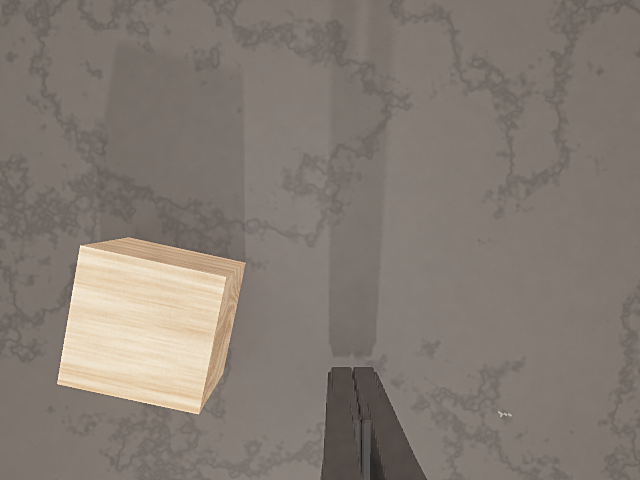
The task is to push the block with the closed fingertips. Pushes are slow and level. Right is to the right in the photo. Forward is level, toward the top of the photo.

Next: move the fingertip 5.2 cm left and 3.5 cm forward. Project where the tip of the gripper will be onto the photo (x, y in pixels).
[204, 298]

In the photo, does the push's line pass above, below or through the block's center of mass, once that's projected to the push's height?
Above it

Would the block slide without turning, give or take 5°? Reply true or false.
false
